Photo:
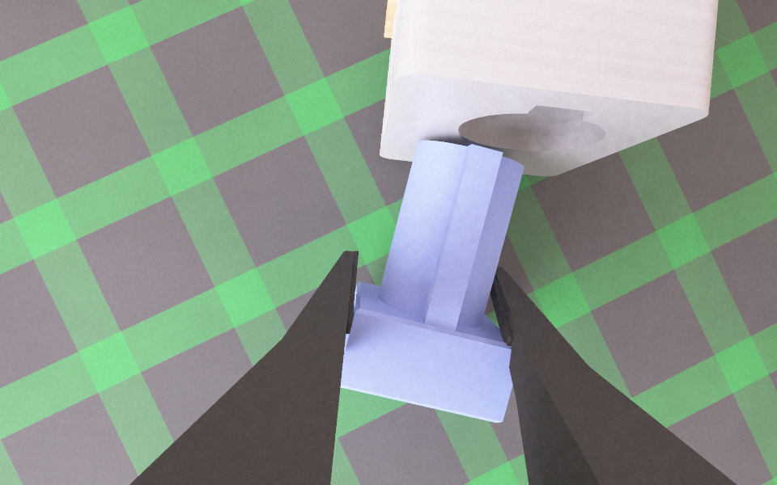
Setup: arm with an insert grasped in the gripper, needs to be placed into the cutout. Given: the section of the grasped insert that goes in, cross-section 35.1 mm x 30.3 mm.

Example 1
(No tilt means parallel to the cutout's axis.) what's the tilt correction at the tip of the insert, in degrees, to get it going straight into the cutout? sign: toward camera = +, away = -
-4°
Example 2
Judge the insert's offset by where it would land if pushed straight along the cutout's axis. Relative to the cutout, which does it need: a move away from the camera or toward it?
toward
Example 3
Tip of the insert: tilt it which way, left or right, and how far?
9° to the left
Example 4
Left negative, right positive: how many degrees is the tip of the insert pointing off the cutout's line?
9°
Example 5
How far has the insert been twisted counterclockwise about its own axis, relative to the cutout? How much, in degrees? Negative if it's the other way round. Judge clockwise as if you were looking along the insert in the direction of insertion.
0
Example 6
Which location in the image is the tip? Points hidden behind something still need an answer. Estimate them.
(469, 155)
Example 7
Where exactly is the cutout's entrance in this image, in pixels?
(529, 134)
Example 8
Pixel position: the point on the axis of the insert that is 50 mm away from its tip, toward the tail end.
(424, 326)
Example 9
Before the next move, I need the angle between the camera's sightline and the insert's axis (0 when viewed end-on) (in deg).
82°
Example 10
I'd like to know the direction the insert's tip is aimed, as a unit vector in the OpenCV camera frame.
[0.25, -0.97, -0.07]
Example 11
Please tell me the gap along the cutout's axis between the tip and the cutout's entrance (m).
0.0028 m
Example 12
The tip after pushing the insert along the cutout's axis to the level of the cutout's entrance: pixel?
(470, 145)
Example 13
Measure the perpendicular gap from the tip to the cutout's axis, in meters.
0.0211 m
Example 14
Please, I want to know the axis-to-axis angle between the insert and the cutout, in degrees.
10°
